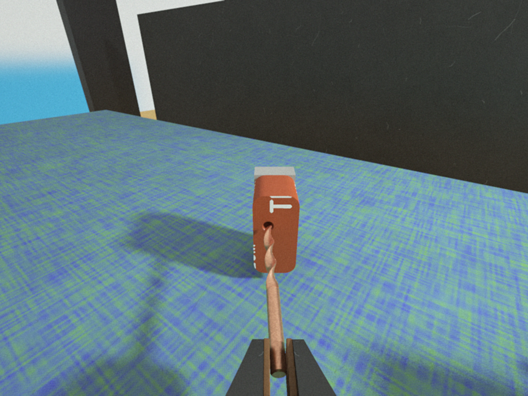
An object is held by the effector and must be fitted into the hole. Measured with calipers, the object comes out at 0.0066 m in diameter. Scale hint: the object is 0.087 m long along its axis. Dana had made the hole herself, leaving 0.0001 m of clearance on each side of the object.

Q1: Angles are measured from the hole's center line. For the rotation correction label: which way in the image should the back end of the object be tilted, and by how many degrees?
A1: Left, 2.4°
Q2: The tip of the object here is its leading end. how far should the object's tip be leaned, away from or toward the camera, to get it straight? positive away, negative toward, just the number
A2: +5.5°
